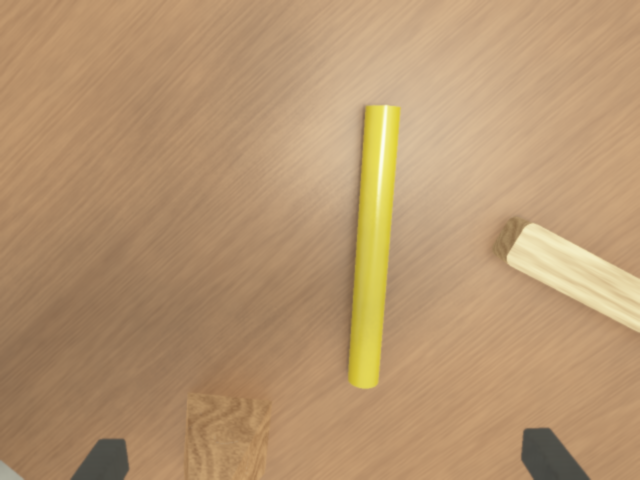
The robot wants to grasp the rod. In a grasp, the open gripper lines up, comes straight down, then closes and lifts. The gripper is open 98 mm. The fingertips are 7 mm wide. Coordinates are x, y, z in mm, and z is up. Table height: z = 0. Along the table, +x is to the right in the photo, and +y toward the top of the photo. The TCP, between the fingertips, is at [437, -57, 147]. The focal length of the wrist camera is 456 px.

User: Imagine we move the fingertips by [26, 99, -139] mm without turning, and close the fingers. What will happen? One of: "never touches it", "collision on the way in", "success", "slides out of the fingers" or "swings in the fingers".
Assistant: never touches it

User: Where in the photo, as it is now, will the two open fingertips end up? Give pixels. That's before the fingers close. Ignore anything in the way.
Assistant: [275, 90] and [471, 85]

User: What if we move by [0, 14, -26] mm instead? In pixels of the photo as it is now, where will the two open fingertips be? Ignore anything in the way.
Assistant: [158, 353] and [487, 345]

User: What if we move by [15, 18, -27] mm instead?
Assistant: [208, 338] and [537, 330]
